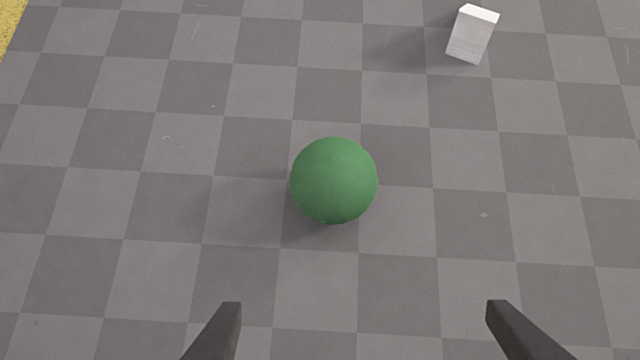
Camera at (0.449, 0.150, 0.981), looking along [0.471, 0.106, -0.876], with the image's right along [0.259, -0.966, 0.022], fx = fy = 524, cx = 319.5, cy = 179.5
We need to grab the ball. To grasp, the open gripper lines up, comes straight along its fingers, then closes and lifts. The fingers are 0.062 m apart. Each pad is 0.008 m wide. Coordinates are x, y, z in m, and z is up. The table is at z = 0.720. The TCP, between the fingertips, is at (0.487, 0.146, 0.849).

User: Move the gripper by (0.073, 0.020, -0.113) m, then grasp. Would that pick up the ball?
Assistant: No.

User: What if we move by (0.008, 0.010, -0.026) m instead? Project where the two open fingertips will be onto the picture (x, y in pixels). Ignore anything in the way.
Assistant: (227, 299) and (430, 298)

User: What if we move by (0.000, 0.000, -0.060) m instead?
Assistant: (260, 357) and (435, 355)
